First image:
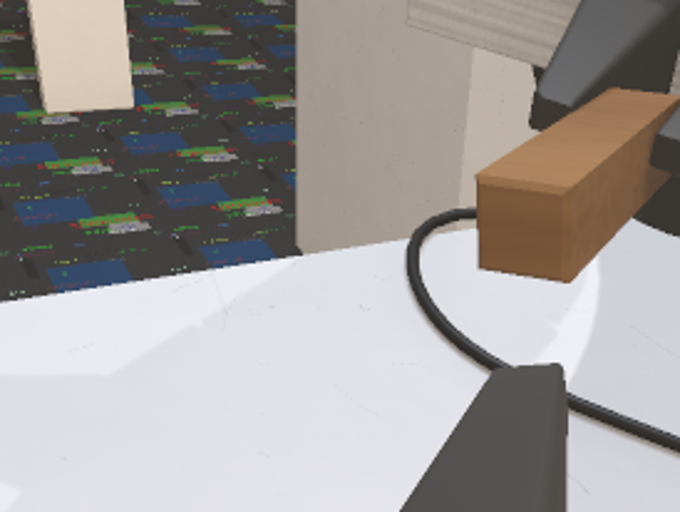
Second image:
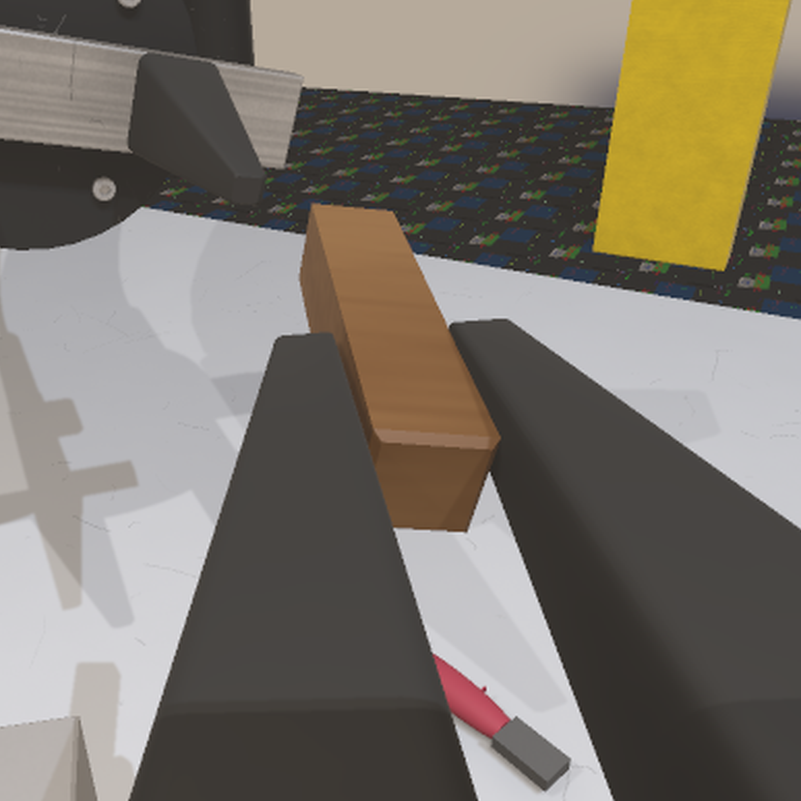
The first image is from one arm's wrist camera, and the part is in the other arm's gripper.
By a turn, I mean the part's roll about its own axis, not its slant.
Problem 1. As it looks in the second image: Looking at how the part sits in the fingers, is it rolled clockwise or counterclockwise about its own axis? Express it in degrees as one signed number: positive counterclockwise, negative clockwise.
-10

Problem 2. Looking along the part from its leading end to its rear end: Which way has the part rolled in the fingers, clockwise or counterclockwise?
counterclockwise

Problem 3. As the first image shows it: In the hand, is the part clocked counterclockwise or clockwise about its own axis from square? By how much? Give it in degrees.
counterclockwise, 10 deg
